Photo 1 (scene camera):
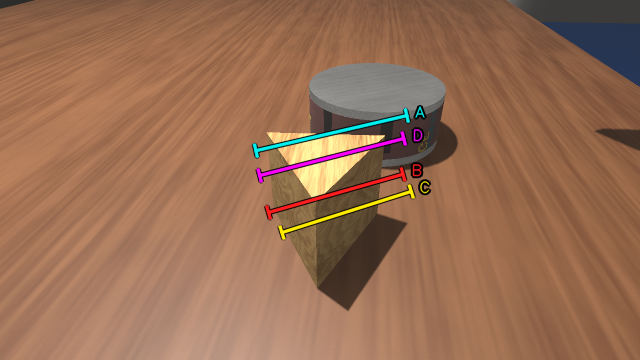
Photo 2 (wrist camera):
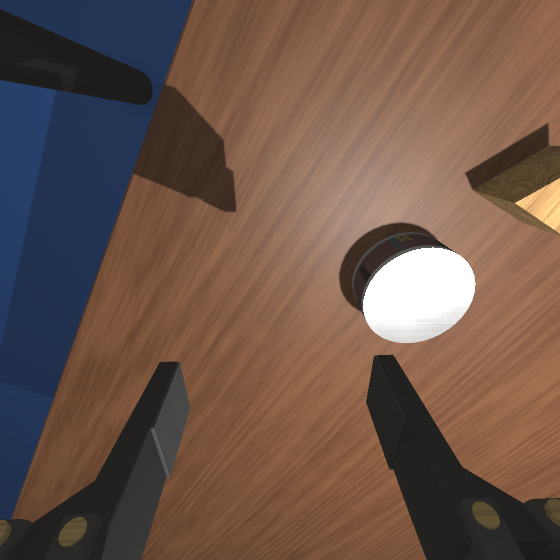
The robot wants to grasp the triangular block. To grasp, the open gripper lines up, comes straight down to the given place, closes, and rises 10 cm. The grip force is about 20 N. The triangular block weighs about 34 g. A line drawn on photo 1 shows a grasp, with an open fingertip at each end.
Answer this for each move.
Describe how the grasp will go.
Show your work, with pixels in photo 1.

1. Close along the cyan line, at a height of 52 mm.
Open fingertips: (255, 150) and (406, 115)
Way in: clear.
Between the pads: nothing. They close 8 mm short of it.
Answer: The fingers miss it, and close on air.
